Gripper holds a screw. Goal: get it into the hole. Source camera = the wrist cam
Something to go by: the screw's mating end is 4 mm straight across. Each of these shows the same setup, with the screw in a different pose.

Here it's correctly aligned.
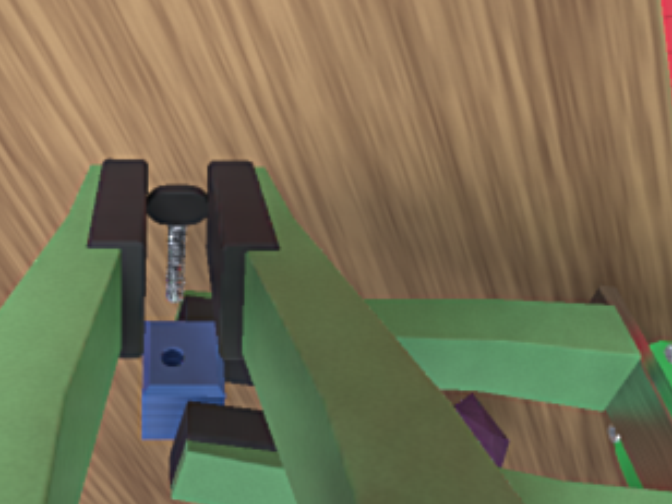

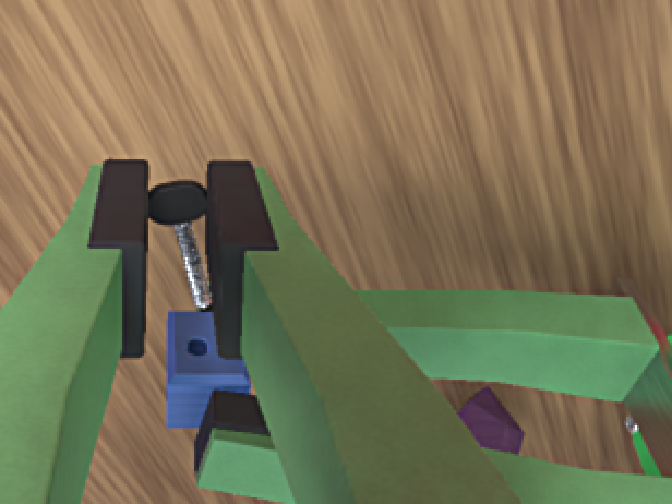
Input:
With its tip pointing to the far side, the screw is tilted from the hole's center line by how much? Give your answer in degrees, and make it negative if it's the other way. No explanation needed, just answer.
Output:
-5
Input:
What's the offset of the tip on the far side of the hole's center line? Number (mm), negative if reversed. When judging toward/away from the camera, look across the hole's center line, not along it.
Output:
-4.7
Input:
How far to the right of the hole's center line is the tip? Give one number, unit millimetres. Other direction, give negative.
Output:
0.7
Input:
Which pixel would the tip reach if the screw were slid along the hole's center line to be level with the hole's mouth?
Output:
[199, 363]

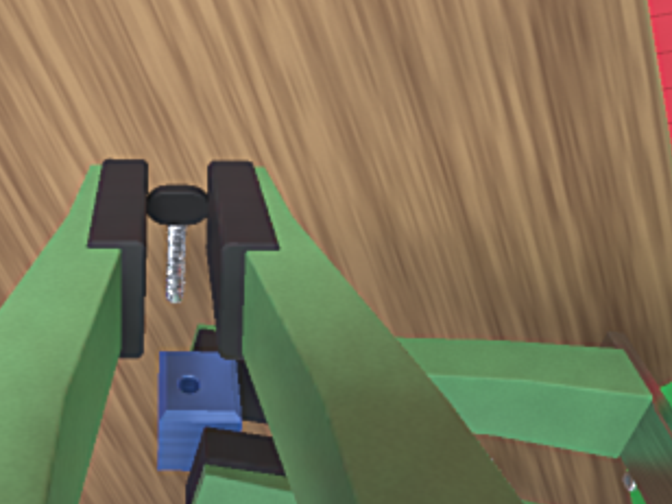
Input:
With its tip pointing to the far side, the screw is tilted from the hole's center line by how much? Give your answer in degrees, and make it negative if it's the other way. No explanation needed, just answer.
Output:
6
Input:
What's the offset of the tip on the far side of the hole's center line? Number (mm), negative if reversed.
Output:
-0.8
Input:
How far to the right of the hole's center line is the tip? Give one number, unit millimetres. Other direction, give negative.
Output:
-4.1
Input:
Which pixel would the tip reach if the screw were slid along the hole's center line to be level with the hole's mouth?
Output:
[171, 385]

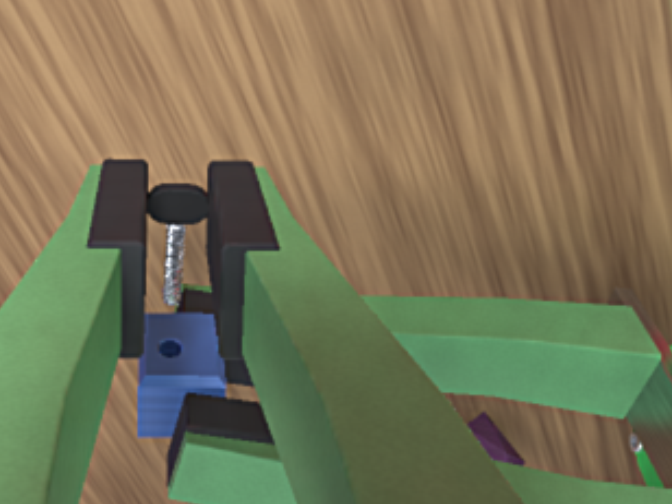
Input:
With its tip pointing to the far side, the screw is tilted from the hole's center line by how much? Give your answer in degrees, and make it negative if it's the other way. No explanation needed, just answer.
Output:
1
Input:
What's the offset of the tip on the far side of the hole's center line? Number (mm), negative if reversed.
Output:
4.4
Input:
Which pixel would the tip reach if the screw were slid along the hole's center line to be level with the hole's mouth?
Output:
[170, 332]

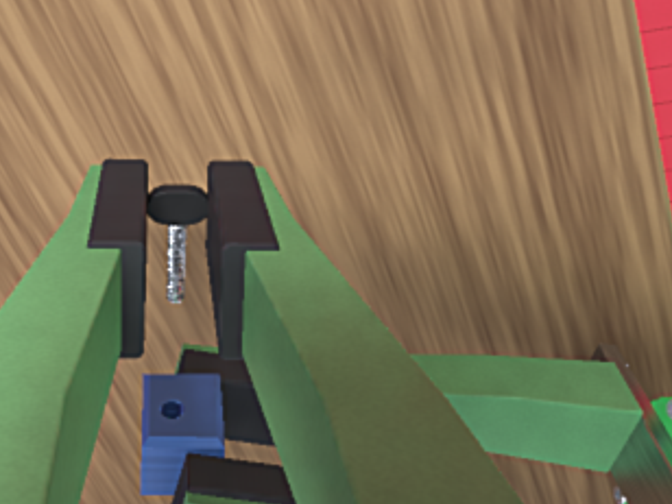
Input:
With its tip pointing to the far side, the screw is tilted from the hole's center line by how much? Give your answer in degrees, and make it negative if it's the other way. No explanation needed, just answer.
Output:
5
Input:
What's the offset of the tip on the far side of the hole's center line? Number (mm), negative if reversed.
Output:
3.5
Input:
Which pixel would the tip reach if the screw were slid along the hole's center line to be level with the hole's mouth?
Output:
[172, 396]

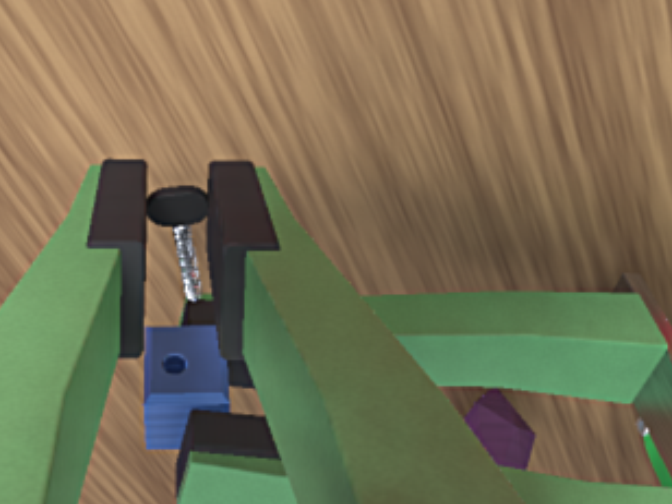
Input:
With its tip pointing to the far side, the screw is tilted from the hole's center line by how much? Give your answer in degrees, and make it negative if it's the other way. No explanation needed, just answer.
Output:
1
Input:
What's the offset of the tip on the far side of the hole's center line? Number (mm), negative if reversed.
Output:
6.8
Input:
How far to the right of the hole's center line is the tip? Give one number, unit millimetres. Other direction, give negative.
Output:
4.6
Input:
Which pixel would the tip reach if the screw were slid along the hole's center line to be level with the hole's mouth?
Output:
[194, 338]

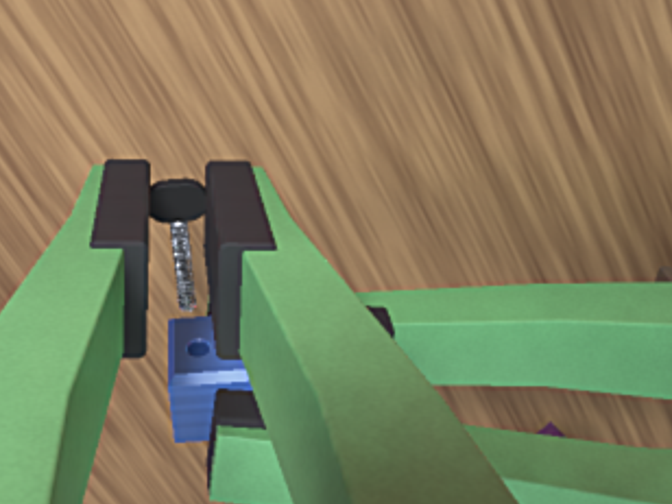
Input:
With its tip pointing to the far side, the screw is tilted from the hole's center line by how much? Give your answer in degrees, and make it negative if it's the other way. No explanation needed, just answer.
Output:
0
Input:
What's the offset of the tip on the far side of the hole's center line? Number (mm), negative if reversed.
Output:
0.9
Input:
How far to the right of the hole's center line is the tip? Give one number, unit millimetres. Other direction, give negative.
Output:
-1.4
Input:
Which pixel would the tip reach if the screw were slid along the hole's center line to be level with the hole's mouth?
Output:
[191, 345]
